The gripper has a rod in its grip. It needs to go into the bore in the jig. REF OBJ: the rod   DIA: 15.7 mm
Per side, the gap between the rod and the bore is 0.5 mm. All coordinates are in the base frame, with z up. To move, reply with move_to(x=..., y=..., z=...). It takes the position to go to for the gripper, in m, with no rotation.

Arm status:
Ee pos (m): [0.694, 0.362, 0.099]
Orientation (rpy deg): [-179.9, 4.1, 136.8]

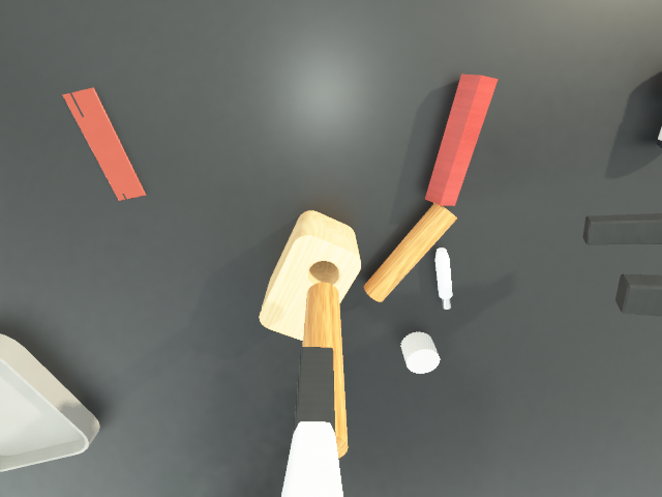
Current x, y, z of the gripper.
[0.694, 0.362, 0.099]

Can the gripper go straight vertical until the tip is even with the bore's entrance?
move_to(x=0.694, y=0.362, z=0.082)

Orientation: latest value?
[-179.9, 4.1, 136.8]
